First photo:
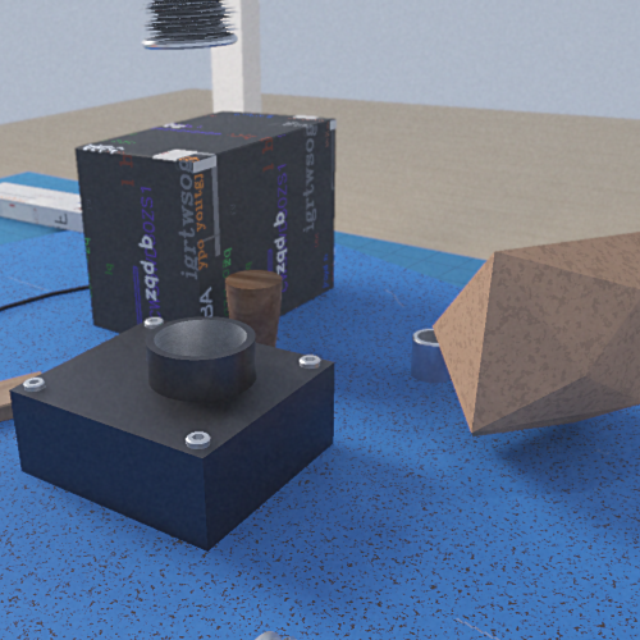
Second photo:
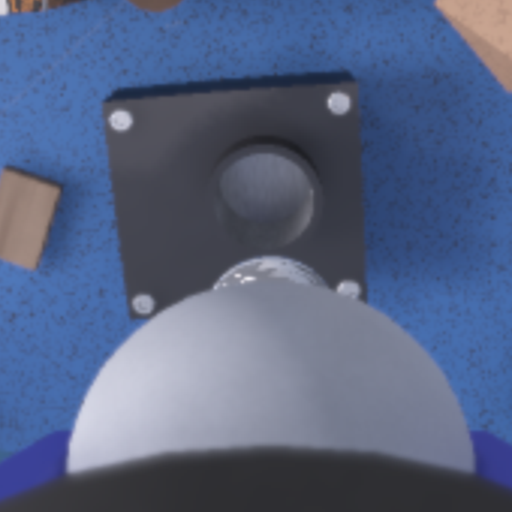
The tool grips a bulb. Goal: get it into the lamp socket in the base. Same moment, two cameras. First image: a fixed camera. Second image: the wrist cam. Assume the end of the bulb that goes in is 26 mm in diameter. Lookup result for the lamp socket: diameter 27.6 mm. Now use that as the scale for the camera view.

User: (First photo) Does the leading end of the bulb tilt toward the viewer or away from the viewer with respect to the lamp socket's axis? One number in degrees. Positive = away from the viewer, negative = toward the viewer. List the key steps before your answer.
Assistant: If it were straight, the bulb would be seen about 85° from end-on
It's seen about 86° from end-on
Its back end leans 86 - 85 = 1° away from the viewer, so its leading end points toward the viewer
Answer: -1

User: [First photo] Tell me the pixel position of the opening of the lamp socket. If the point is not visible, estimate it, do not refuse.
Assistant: (200, 337)

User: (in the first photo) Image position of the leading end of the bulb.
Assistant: (190, 45)

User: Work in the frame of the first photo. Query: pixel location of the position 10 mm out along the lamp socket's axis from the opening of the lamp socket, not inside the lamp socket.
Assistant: (198, 305)

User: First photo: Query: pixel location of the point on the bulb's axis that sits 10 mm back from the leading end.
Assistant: (188, 3)

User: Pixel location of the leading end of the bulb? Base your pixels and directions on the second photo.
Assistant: (271, 317)

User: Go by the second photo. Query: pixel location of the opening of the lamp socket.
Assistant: (264, 202)

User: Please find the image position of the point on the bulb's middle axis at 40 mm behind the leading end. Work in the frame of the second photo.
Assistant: (271, 418)

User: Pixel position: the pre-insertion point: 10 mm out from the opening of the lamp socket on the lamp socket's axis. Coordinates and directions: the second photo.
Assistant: (263, 212)

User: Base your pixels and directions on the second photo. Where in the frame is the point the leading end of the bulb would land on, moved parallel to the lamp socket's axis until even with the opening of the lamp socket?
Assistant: (270, 202)

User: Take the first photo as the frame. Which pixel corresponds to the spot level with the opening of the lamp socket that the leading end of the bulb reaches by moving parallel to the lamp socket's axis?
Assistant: (204, 338)

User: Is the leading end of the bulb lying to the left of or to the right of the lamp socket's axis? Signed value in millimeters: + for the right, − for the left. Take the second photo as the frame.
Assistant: 1.9

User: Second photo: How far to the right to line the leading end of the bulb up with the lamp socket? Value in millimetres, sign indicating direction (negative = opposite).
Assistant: -1.9
